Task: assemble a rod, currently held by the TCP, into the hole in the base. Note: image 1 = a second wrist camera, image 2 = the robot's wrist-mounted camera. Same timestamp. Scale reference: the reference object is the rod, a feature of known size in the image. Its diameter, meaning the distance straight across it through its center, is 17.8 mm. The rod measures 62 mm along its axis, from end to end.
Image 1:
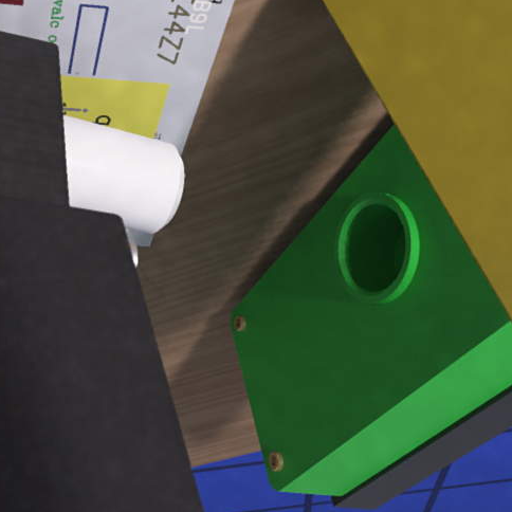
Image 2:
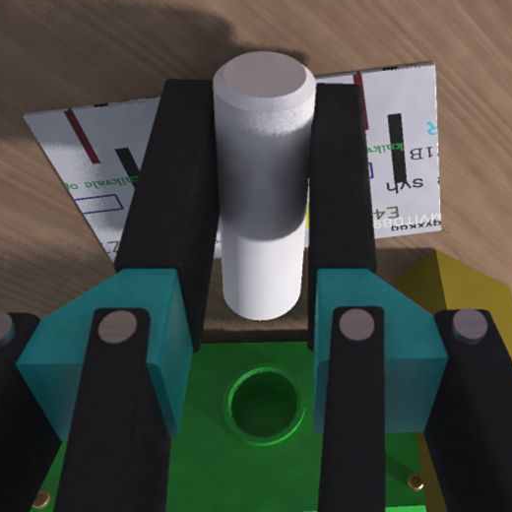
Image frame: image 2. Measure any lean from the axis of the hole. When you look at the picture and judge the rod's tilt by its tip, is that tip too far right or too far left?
The tip is too far left.

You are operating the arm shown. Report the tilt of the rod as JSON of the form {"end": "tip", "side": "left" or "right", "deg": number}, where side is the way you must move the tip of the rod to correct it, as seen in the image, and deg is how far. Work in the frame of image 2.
{"end": "tip", "side": "right", "deg": 2}

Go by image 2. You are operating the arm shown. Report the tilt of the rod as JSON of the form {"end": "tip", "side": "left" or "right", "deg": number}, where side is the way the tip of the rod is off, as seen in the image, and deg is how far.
{"end": "tip", "side": "left", "deg": 2}

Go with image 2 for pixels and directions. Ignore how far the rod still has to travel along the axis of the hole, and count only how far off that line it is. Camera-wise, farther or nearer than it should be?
Farther

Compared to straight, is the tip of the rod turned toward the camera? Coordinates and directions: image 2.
Yes

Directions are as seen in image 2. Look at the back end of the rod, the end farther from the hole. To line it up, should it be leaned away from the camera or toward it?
Toward it
